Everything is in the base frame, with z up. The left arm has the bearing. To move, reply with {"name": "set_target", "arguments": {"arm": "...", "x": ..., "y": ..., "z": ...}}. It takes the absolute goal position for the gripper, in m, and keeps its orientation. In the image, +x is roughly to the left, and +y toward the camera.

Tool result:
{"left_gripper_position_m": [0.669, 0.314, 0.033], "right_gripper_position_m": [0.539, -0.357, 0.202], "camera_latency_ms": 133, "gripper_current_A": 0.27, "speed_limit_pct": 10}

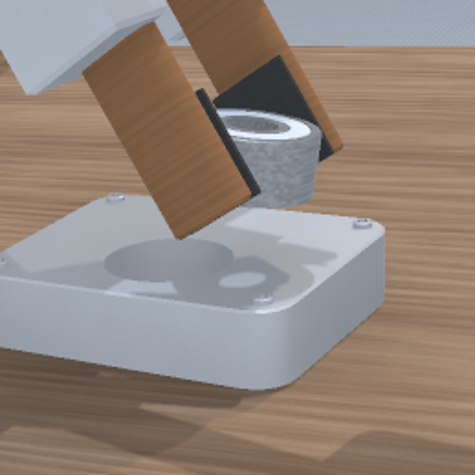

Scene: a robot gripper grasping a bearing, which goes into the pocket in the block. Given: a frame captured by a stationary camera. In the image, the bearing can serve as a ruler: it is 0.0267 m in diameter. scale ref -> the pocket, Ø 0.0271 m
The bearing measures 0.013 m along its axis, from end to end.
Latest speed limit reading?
10%
